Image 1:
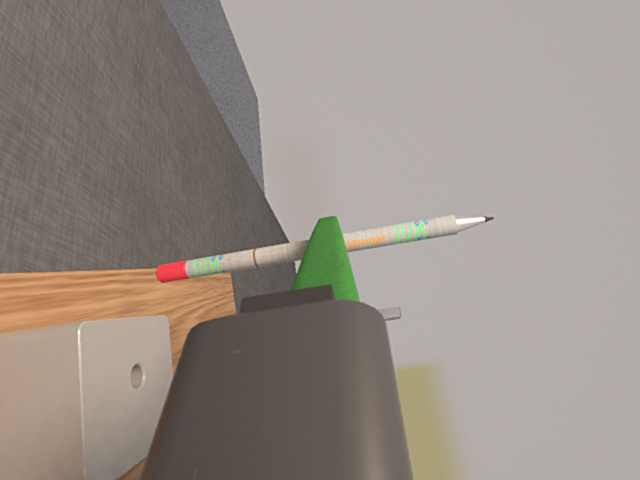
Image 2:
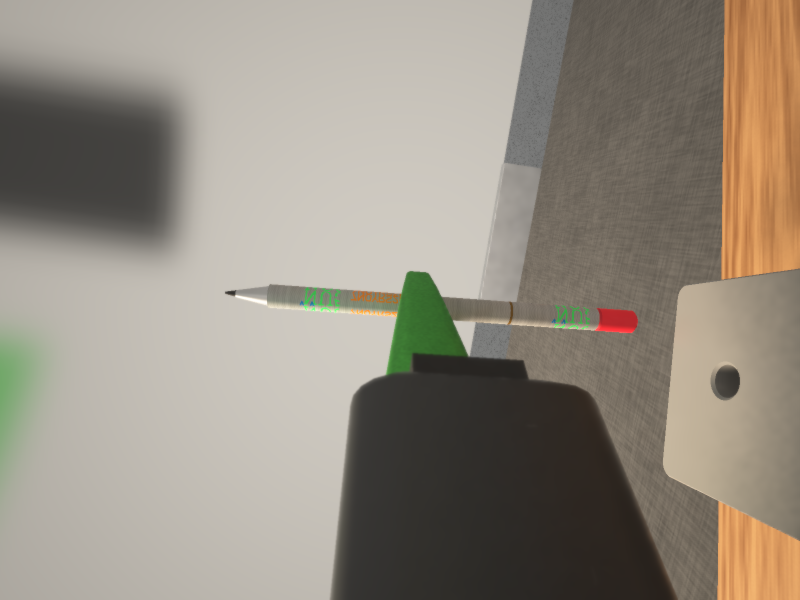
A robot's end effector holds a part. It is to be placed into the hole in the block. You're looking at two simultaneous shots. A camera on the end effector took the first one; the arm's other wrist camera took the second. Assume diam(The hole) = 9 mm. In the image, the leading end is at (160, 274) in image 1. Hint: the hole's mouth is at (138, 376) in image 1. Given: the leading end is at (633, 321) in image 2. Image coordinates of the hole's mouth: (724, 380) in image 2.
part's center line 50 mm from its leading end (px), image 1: (266, 256)
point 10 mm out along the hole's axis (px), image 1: (162, 372)
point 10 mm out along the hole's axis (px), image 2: (689, 376)
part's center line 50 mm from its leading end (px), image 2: (496, 312)
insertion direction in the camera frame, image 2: [0.99, 0.14, 0.05]
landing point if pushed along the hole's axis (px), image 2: (642, 323)
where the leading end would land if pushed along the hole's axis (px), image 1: (152, 275)

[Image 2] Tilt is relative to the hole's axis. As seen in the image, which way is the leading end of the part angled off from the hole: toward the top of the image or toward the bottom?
top

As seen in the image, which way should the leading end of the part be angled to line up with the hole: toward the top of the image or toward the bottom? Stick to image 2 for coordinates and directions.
bottom

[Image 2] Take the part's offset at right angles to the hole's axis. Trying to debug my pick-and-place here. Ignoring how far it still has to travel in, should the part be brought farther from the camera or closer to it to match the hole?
Closer

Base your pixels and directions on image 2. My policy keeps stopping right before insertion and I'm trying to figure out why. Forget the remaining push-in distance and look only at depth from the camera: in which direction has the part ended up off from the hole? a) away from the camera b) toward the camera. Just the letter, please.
a

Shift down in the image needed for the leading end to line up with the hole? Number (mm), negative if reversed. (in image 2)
+14.2

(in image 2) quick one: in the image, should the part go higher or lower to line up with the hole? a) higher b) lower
b

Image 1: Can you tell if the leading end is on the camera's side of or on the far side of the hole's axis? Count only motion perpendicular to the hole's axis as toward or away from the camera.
far side

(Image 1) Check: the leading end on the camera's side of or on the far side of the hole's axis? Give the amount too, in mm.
far side, 17.1 mm
